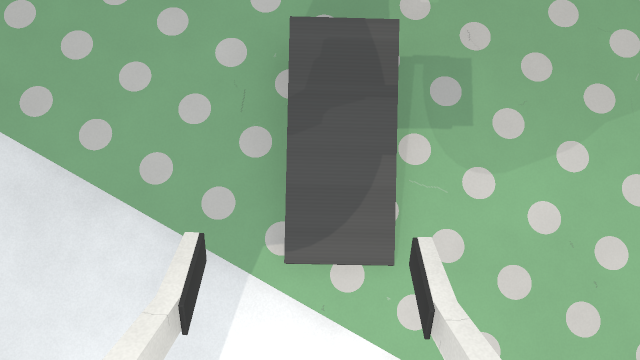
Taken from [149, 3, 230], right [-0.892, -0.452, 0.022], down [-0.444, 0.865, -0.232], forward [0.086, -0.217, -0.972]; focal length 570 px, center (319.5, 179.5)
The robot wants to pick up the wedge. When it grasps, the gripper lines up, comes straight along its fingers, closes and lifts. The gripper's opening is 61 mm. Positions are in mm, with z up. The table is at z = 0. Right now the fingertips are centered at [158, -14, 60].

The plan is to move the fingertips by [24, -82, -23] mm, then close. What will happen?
The fingers miss it, and close on air.

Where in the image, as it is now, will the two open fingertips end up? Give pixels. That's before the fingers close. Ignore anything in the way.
[268, 27] and [432, 32]

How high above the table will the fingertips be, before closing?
36 mm
